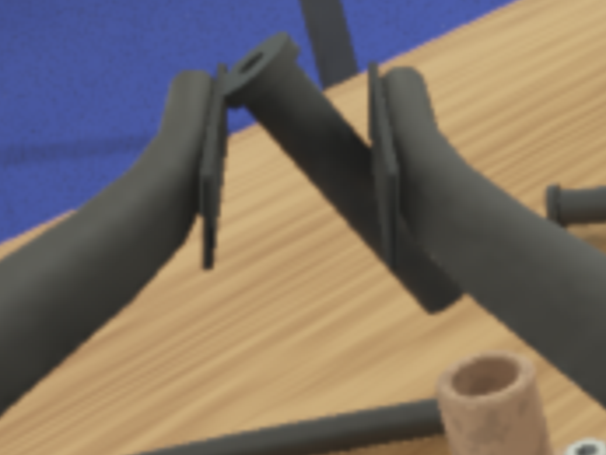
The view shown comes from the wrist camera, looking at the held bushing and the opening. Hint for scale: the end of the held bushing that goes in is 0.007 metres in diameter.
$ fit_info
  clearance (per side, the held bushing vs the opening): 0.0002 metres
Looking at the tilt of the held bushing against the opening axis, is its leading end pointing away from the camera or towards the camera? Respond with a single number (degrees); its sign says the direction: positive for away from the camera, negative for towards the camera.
1
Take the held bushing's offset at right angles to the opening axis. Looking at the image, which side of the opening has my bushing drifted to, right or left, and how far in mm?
Left, 1 mm
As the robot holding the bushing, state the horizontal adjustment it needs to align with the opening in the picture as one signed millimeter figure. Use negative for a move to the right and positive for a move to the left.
-1 mm
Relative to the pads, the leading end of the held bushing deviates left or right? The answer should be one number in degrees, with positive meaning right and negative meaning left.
39
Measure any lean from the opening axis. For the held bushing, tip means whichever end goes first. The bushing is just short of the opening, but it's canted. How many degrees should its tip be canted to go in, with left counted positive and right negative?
+25°
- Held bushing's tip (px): x=449, y=289
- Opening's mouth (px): x=483, y=375
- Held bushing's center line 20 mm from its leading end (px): x=328, y=150
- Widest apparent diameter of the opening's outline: 70 px
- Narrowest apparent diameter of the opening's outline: 36 px
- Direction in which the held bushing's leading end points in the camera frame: [0.64, 0.75, 0.19]
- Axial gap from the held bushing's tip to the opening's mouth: 11 mm
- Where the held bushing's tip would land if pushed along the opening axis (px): x=472, y=382
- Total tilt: 25°
